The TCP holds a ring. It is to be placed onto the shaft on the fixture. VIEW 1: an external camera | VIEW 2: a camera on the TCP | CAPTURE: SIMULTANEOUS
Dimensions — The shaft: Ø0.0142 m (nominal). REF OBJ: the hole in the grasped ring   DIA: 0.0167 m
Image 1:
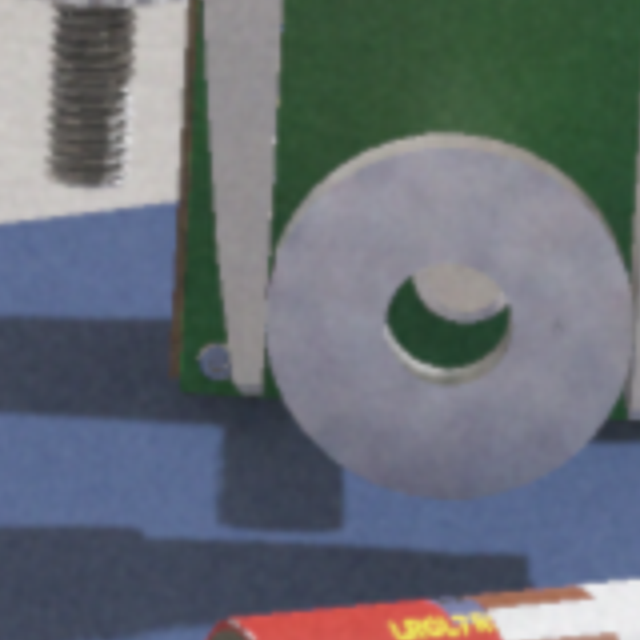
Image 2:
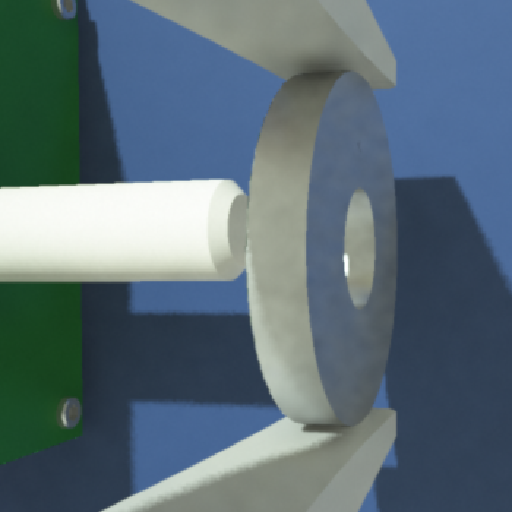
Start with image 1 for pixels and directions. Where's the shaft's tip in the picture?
(466, 274)

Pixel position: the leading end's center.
(447, 308)

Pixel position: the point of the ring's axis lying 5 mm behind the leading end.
(448, 320)

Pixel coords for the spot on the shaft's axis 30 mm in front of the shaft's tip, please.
(476, 335)

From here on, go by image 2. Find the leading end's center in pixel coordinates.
(311, 248)

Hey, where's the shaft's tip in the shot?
(243, 229)

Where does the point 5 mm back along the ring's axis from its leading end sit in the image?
(345, 248)

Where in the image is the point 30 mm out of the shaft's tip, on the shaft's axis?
(455, 225)

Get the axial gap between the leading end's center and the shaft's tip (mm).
9.2

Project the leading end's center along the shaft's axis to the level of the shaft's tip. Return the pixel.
(250, 249)

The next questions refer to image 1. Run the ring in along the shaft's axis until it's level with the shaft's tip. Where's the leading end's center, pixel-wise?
(445, 290)

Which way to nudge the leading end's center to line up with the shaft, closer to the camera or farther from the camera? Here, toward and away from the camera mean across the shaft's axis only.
closer

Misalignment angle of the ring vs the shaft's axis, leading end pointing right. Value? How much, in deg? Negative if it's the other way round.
1

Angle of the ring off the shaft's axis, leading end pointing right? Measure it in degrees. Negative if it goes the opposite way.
1

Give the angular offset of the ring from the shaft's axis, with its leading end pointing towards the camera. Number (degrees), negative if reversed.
1
